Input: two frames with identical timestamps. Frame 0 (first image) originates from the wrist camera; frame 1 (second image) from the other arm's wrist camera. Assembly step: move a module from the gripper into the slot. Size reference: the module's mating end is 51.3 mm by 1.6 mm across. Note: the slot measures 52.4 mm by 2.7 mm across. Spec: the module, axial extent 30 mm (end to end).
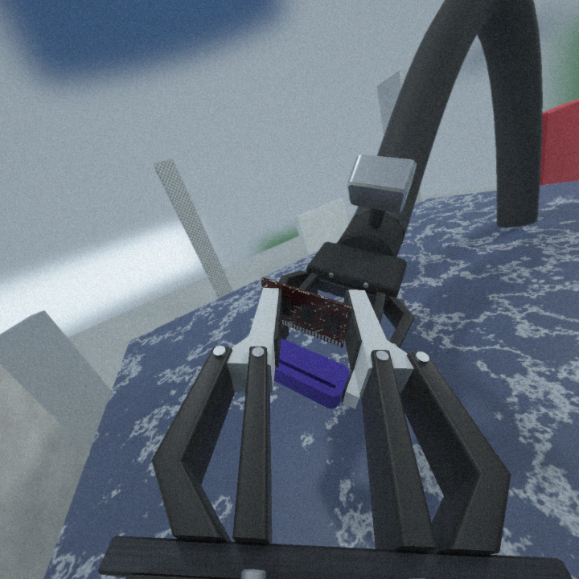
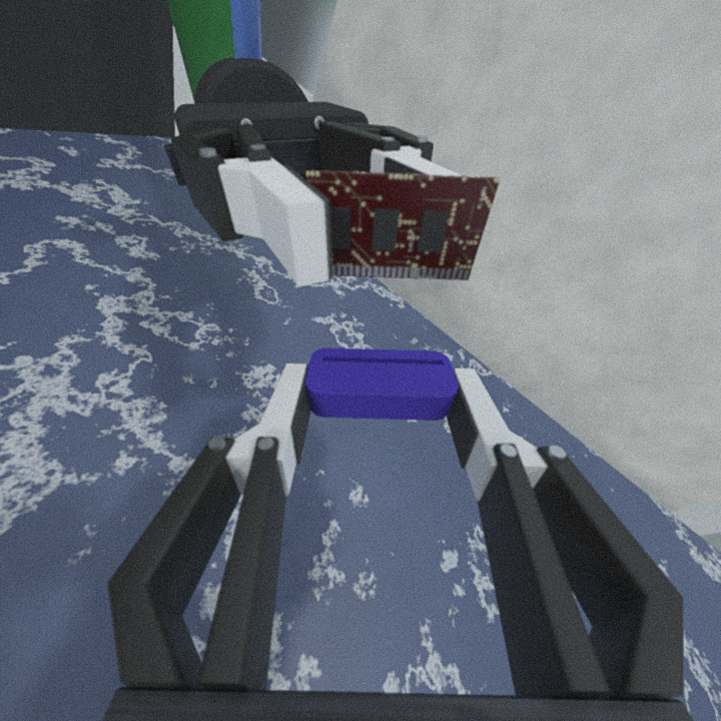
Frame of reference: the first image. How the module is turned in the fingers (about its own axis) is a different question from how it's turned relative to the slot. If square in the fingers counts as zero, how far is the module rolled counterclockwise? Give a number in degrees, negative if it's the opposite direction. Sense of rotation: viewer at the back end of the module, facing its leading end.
-27
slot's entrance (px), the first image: (299, 370)
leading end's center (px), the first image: (301, 330)
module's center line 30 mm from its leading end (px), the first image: (303, 290)
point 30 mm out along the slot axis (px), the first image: (300, 341)
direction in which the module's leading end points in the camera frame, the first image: [0.00, 0.79, 0.61]
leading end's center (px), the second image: (391, 276)
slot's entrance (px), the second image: (382, 360)
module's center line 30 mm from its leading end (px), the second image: (403, 174)
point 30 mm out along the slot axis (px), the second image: (389, 302)
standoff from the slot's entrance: 40.0 mm
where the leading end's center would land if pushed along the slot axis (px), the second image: (382, 360)
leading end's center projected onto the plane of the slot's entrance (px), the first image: (299, 370)
